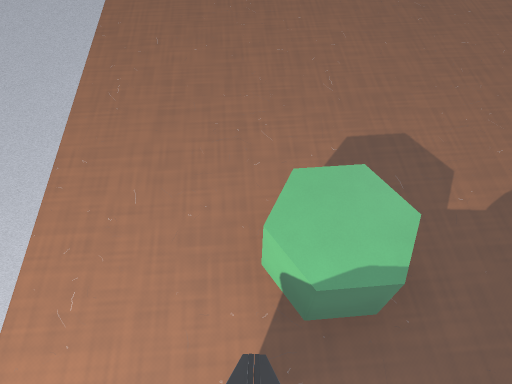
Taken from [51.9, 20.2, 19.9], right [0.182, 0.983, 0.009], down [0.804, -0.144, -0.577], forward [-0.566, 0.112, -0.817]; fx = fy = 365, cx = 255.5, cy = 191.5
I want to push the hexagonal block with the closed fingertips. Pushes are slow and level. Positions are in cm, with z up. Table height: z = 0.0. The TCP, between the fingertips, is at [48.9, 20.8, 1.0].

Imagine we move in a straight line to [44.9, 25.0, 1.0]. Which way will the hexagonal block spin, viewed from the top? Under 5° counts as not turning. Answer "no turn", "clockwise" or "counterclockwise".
no turn

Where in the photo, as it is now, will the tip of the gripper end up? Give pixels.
[315, 274]

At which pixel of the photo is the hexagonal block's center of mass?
[334, 241]

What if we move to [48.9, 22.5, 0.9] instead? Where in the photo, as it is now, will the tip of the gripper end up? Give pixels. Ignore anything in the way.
[289, 362]

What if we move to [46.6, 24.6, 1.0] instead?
[317, 307]
